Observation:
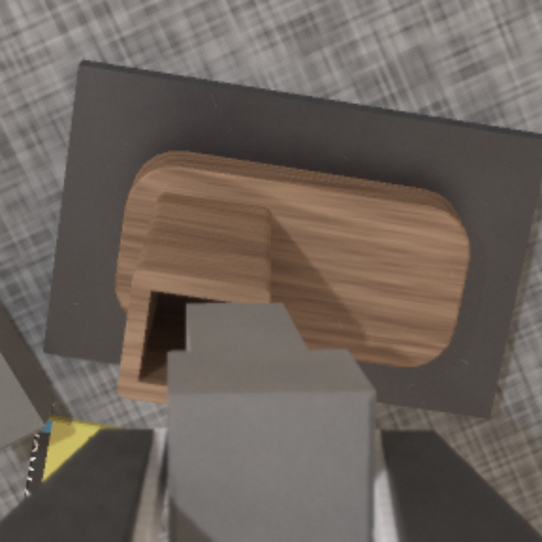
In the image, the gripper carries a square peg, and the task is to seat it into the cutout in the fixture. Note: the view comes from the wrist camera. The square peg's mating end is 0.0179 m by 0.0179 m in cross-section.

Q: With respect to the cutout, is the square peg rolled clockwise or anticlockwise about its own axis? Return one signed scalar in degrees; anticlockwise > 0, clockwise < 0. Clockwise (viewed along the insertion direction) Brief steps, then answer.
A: Across its tip, its midline runs from (192, 350) to (276, 349)
Matched to the cutout, that would run from (192, 343) to (276, 355)
So it's rolled about 9° anticlockwise
Final answer: 9

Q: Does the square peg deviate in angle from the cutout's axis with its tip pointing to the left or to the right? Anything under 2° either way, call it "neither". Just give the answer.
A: left

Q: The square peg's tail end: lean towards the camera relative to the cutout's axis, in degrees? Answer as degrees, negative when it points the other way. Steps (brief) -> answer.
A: Tip at (234, 349)
50 mm back along its center line: (249, 405)
If it were straight, that would be at (225, 459)
The difference has a component of 53.9 px nearer to the camera
At about 5.98 px/mm, that's 53.9 / 5.98 = 9.0 mm
Its tail end leans asin(9.0 / 50) = 10° that way, so its tip points further from the camera
Final answer: 10

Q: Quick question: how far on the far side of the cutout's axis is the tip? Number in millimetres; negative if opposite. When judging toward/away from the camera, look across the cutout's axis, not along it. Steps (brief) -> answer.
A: Tip at (234, 349), cutout at (193, 343)
Gap along the axis ≈ 8.4 mm
Pushed straight in, it lands at (235, 334)
Its miss has a component of 14.0 px nearer to the camera
Scale that way ≈ 4.9 px/mm
Offset = 14.0 / 4.9 = 2.9 mm
Final answer: -2.9

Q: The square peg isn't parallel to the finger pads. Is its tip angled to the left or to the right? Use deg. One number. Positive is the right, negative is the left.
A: -4
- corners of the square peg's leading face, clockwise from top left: (191, 308), (276, 307), (276, 390), (192, 391)
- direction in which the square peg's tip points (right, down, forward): [-0.10, -0.12, 0.99]
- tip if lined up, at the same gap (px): (190, 358)
